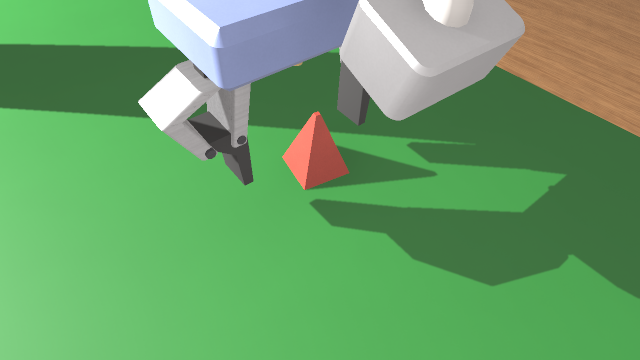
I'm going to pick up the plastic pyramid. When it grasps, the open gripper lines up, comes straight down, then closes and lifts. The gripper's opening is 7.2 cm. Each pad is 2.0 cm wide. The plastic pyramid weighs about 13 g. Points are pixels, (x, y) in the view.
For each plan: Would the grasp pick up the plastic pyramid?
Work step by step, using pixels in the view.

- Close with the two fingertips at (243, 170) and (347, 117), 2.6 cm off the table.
Way in: clear.
The fingers overlap it by 1.4 cm from their tips.
Width at the pads: 1.3 cm
Once gripped, the pads press on it about 20° from head-on.
Weight: about 13 g
Center of mass: (315, 151), 0.0 cm horizontally from the middle of where it's gripped
The pads can hold that.
Answer: Yes.
